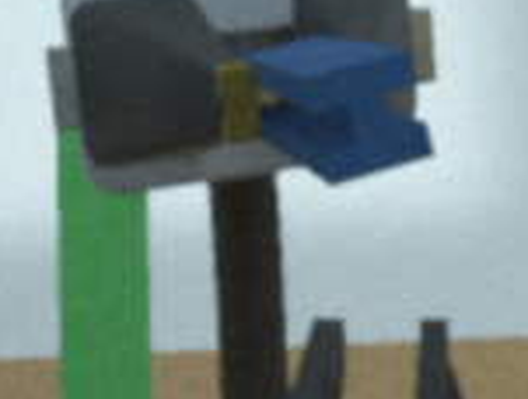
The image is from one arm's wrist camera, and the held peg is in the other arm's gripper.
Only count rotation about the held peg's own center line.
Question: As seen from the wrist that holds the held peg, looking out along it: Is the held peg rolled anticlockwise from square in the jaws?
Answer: No
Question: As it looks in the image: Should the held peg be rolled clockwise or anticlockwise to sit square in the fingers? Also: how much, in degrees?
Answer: Clockwise, 8°
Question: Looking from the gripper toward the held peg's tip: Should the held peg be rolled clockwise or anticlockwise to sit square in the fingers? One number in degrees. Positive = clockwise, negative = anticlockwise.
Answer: -8
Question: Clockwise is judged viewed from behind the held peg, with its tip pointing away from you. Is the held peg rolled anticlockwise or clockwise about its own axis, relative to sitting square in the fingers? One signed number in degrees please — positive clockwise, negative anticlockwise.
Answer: 8
